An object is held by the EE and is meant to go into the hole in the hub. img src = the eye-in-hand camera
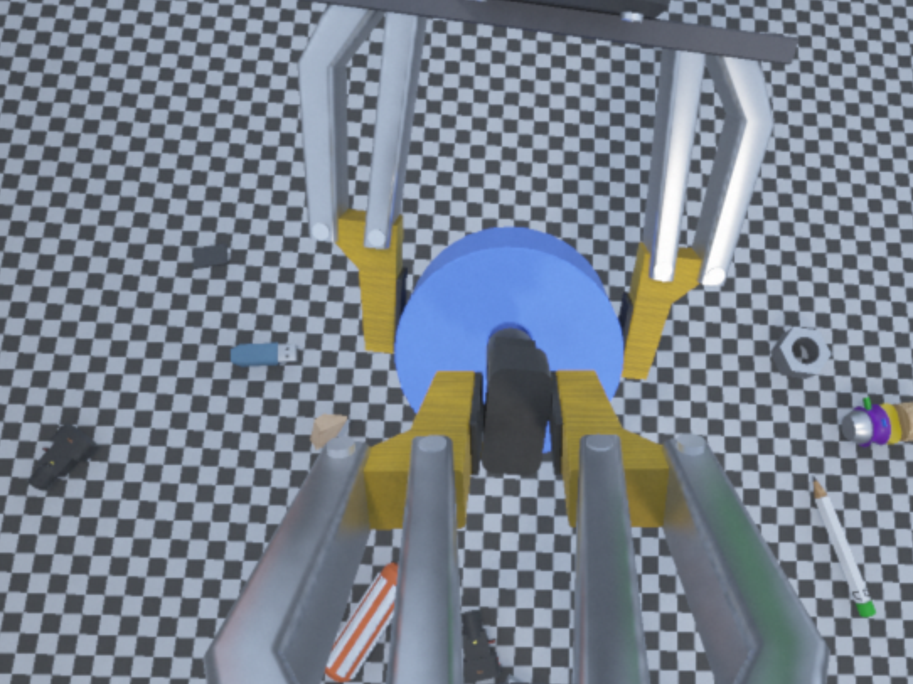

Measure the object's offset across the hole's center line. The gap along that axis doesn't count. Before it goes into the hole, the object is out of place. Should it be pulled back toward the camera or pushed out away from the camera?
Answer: Pushed out
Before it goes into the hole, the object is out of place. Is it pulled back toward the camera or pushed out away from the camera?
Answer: Pulled back
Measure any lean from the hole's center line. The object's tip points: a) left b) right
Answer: a
